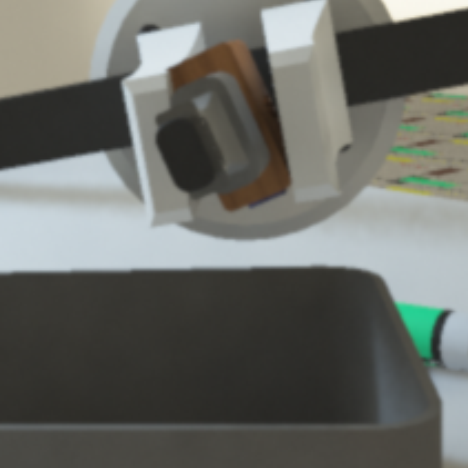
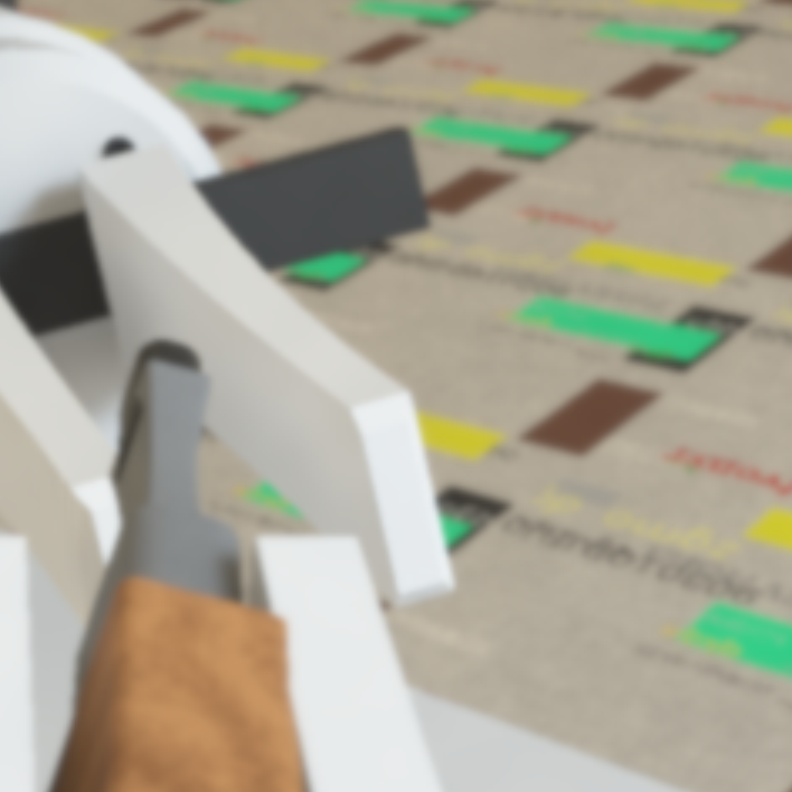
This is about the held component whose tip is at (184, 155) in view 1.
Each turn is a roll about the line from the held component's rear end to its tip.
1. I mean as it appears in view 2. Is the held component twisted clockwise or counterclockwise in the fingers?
Clockwise
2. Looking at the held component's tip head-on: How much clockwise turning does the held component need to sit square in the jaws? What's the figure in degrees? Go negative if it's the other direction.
14
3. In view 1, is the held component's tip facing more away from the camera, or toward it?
Toward
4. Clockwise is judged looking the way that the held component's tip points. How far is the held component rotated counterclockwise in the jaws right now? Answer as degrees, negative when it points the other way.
-14
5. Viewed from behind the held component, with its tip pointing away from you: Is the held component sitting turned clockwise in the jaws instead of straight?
Yes
